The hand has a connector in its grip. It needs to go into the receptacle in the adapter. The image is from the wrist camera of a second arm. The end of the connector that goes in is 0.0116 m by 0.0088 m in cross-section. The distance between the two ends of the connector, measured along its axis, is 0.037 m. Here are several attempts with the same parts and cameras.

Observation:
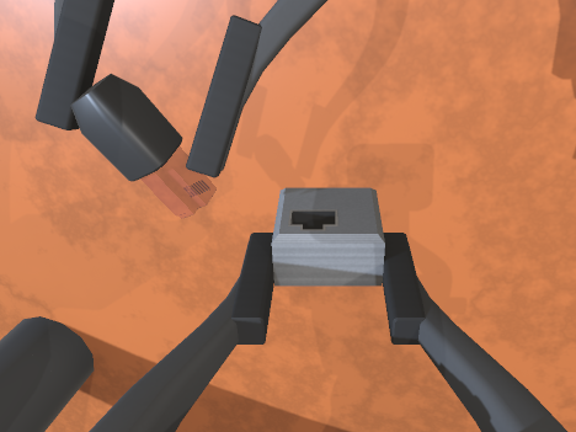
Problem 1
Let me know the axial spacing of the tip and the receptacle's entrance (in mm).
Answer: 7.2

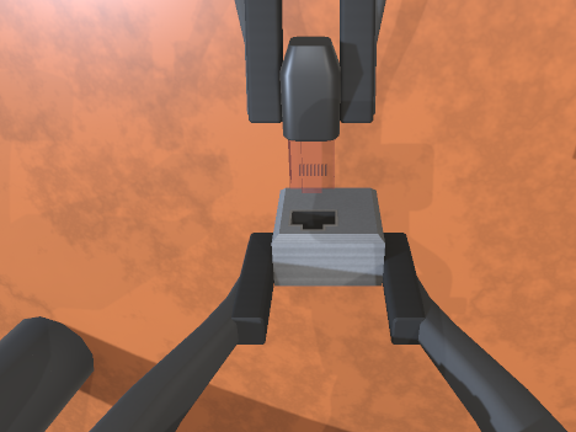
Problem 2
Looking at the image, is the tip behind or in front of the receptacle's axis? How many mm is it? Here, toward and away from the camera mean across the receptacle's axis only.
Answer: 0.0 mm
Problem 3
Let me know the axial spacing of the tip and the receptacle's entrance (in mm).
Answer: 10.8

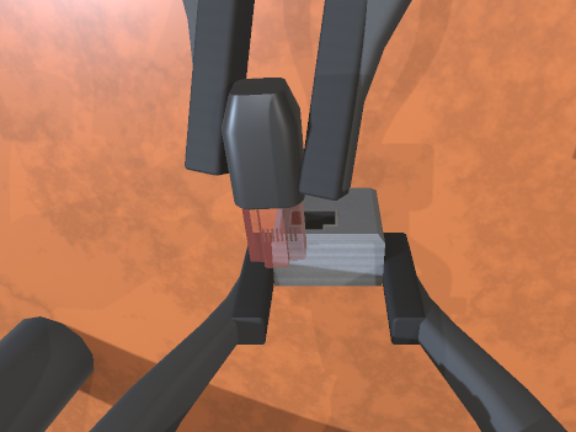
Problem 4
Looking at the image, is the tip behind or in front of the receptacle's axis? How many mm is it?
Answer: 29.1 mm in front
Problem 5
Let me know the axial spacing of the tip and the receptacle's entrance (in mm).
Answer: 10.0

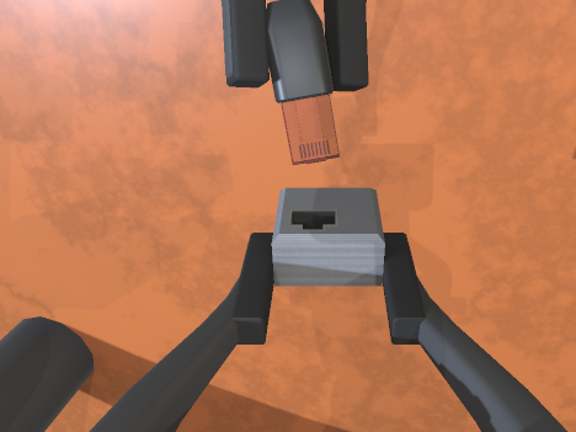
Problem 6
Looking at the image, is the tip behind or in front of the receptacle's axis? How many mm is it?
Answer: 5.4 mm in front
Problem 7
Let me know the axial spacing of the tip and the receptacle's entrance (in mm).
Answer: 20.4

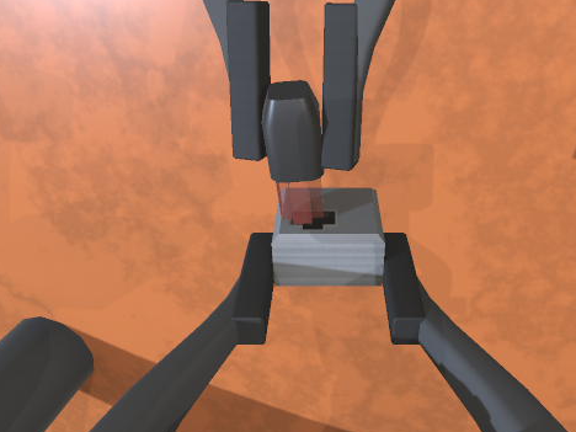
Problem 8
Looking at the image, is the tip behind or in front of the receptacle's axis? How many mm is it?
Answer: 1.9 mm behind
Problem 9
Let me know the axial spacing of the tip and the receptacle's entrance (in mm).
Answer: 1.0

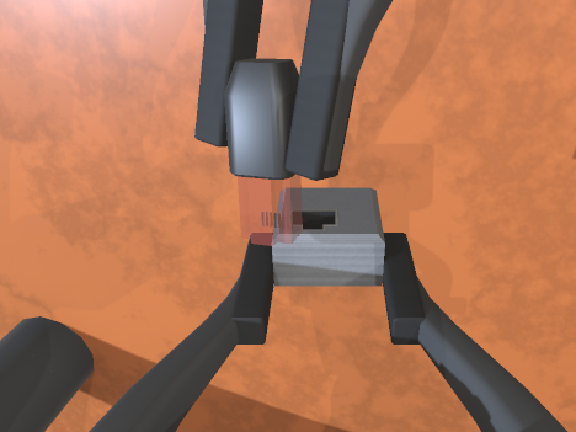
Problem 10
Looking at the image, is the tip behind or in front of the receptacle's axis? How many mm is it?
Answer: 26.1 mm in front
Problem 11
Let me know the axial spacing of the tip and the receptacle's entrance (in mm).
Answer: 12.5

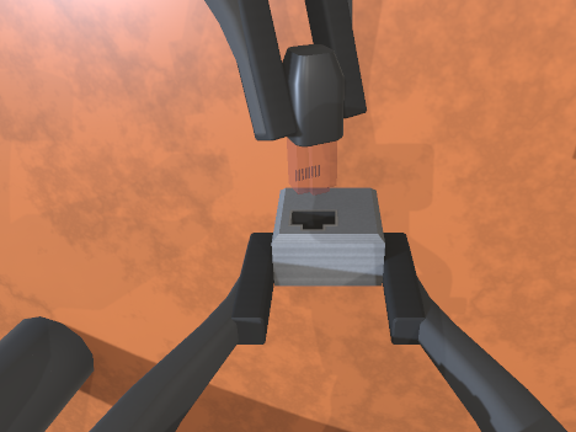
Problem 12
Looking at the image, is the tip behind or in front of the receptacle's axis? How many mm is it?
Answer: 4.6 mm behind
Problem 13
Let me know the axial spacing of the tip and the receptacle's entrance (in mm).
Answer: 7.8

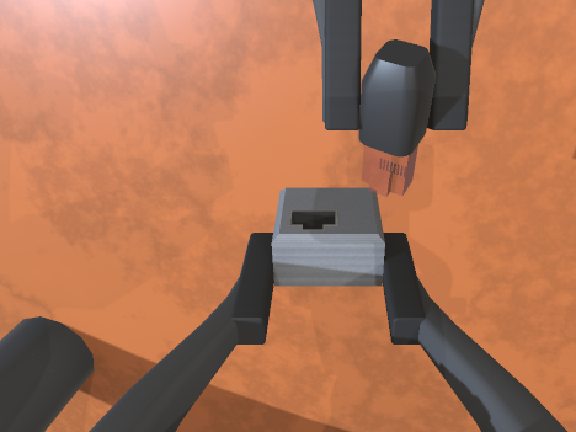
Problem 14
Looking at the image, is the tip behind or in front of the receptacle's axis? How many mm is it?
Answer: 0.7 mm in front
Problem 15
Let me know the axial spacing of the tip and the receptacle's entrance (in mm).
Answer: 12.3
